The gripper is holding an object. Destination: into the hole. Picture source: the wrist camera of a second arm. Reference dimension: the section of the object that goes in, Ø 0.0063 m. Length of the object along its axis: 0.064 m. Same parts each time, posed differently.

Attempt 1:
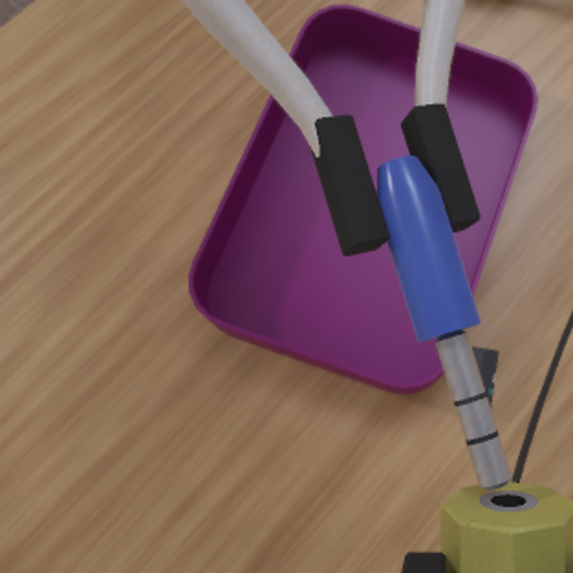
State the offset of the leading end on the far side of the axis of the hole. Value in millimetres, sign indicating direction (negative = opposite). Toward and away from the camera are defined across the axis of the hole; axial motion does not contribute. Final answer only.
-0.3
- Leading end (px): [497, 486]

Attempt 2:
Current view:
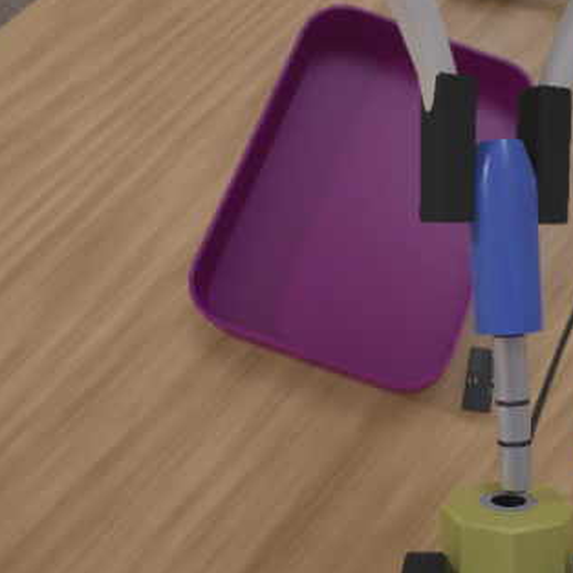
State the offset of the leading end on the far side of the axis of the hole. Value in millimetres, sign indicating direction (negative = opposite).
-0.3
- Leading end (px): [516, 490]

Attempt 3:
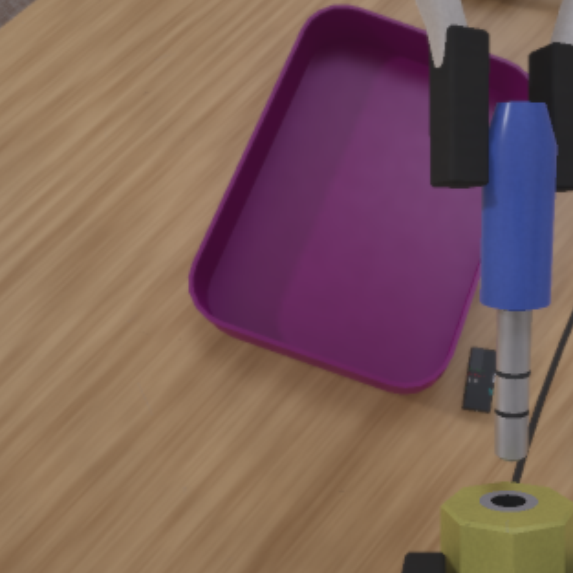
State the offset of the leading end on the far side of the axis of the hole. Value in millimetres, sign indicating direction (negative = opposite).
1.4
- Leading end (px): [510, 456]

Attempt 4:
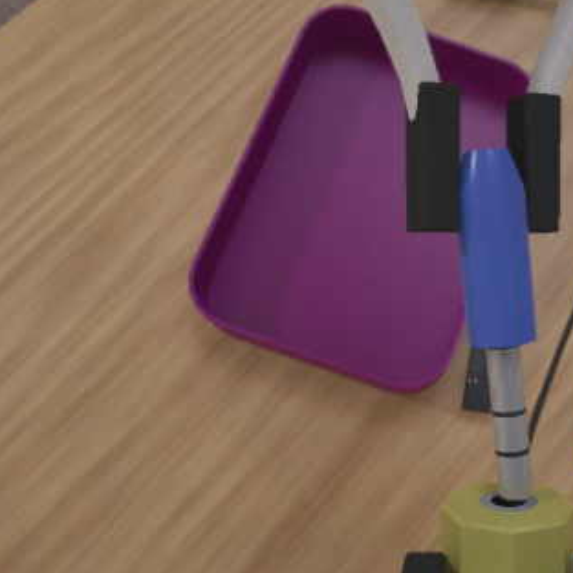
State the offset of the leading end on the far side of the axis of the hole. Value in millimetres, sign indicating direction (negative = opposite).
0.2
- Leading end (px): [516, 497]

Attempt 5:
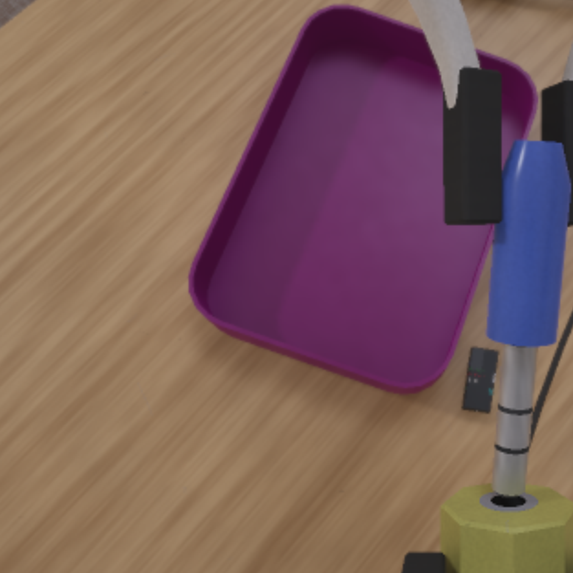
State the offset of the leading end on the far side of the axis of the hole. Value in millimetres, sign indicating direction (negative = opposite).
0.0
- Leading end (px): [508, 492]

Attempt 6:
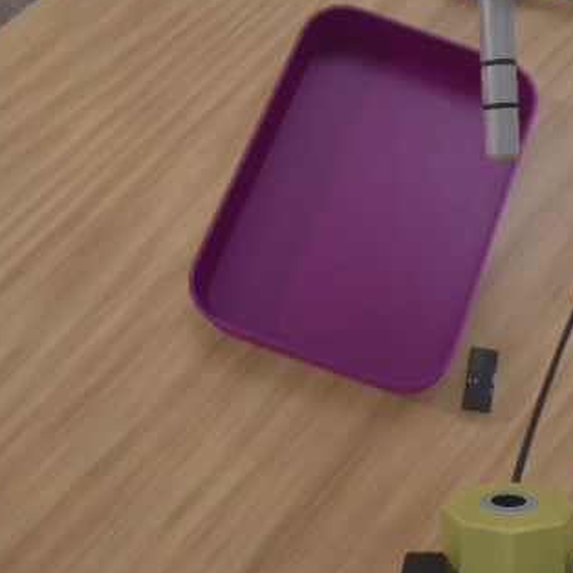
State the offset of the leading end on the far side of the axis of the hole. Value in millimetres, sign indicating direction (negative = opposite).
3.4
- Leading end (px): [503, 159]

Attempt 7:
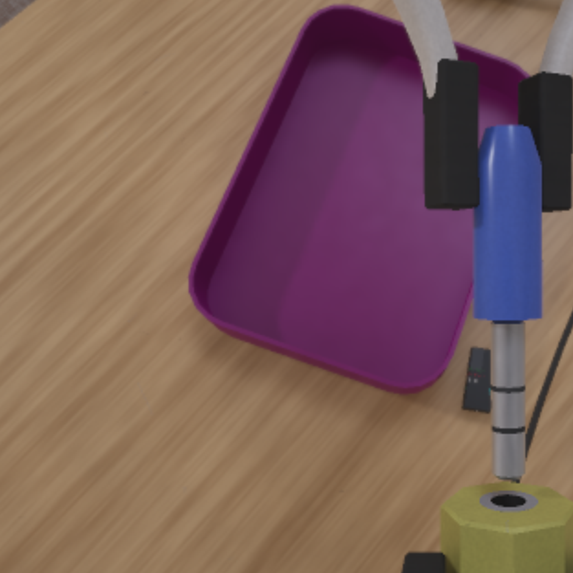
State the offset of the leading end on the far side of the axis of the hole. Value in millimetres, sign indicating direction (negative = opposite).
0.0
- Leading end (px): [508, 476]

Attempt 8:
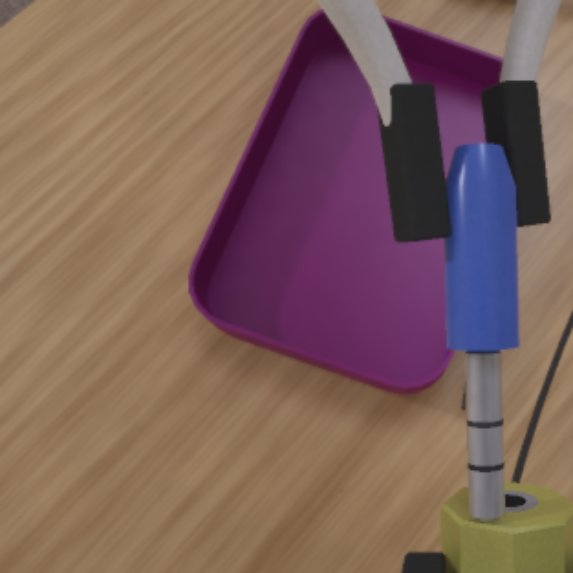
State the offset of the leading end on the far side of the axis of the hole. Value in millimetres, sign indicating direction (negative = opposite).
-9.1
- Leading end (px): [487, 517]
